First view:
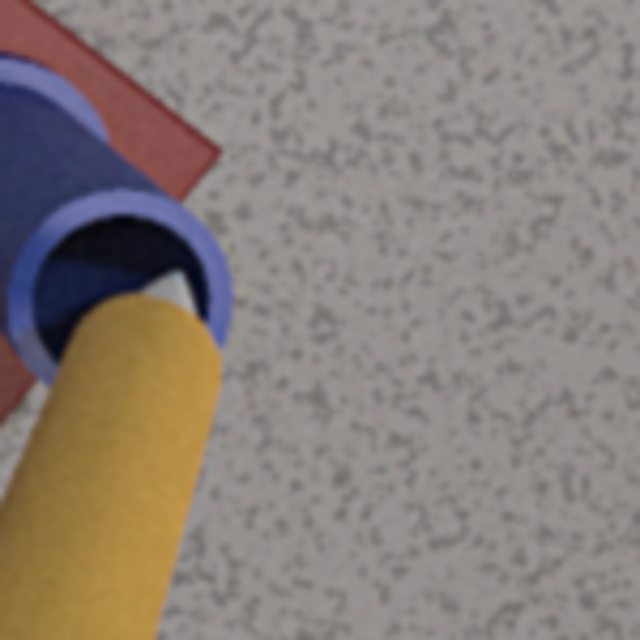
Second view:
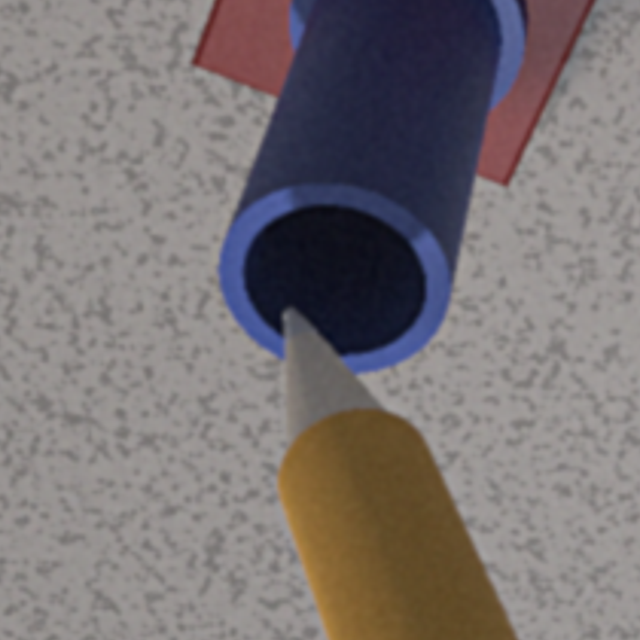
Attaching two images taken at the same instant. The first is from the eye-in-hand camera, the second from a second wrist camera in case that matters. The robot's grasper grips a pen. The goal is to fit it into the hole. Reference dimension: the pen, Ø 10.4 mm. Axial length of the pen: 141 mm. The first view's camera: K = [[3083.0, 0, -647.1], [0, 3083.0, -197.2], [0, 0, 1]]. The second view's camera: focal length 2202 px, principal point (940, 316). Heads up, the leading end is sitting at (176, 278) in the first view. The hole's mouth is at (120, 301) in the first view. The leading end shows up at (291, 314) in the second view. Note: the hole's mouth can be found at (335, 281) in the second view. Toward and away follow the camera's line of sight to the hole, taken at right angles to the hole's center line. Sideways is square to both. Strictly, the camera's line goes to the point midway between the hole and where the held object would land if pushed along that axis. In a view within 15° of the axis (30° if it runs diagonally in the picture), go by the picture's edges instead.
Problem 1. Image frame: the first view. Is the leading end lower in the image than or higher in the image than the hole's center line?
Higher
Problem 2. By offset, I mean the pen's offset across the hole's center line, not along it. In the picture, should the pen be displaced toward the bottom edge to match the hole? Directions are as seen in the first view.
Yes
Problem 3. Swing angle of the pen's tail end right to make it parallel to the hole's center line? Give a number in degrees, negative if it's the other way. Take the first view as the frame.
21
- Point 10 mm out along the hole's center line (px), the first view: (156, 337)
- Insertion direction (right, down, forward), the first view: [-0.02, -0.10, 0.99]
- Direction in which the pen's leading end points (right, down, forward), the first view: [0.34, -0.11, 0.94]
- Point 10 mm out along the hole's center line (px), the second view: (313, 355)
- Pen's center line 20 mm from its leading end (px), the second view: (342, 440)
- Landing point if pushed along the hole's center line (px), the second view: (291, 312)
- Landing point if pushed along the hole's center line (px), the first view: (175, 277)
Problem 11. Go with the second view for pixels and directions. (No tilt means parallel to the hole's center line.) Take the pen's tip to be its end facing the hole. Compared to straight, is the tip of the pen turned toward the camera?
No
